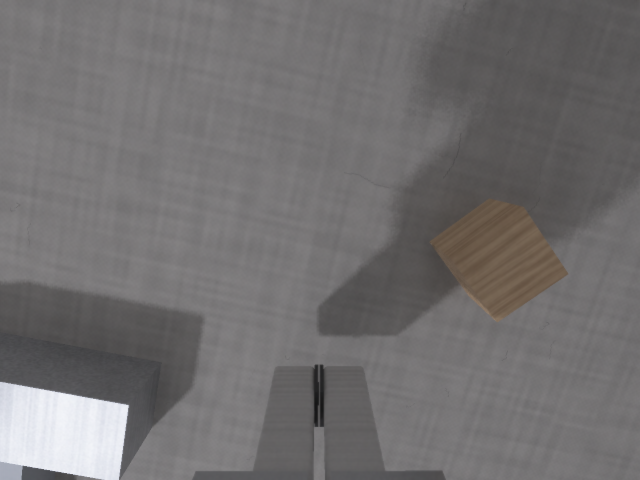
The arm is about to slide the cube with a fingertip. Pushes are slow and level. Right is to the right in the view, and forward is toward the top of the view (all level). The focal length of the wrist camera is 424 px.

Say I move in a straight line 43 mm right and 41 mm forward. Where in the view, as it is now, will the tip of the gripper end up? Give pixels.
(460, 258)

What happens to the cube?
It slides, and turns clockwise by about 25° (seen from above).
